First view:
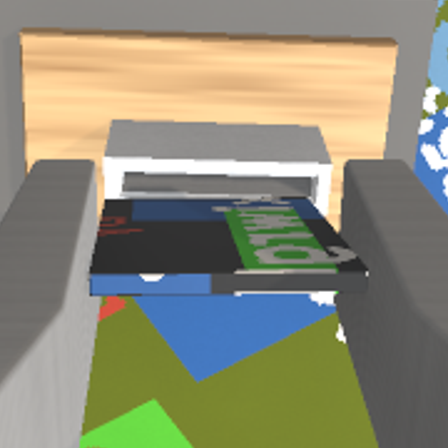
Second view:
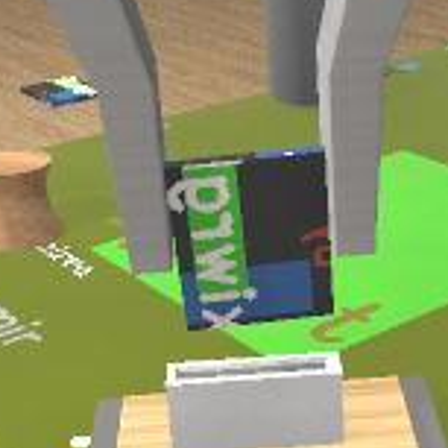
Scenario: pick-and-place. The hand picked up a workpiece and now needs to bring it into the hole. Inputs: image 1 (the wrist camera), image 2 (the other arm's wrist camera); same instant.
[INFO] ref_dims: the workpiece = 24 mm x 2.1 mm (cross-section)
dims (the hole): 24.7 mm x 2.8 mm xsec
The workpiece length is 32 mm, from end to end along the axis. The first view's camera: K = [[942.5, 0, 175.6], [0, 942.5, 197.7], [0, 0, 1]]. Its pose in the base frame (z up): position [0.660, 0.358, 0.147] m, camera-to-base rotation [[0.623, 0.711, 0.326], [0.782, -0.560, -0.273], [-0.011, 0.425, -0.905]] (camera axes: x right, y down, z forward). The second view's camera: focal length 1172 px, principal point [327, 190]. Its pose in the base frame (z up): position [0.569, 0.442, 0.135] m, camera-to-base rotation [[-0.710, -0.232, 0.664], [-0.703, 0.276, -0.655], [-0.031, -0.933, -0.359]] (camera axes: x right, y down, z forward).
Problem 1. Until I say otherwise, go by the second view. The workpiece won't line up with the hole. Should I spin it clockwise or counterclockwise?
Spin it 1.6° clockwise.

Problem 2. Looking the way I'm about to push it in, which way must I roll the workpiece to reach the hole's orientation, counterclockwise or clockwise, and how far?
Clockwise, 1.6°.

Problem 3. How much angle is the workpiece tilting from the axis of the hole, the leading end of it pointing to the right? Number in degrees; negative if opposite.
1.9

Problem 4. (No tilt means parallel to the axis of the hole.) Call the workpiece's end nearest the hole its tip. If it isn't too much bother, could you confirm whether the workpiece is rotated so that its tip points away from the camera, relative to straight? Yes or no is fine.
Yes

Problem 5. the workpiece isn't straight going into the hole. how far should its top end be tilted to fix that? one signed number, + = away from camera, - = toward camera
+13.8°

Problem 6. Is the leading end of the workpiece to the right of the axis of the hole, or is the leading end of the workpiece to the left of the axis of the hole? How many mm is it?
2 mm right

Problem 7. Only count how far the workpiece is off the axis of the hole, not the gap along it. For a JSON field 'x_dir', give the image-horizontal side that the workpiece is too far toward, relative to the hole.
right

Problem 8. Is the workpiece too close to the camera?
Yes.

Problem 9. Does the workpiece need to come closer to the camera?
No.
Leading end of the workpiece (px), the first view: [206, 206]
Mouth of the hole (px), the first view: [216, 186]
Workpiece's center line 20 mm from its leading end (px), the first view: [218, 248]
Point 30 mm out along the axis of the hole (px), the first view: [225, 310]
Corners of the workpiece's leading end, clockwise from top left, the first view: [104, 198], [307, 196], [306, 213], [105, 215]
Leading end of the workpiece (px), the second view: [260, 319]
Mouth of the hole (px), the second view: [253, 368]
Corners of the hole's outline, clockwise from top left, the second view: [180, 369], [326, 358], [327, 366], [179, 377]
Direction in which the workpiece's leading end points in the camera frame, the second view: [0.04, 0.82, 0.57]
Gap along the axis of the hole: 10 mm
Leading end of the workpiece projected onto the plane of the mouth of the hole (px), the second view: [263, 373]
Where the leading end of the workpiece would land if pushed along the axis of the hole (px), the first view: [204, 172]
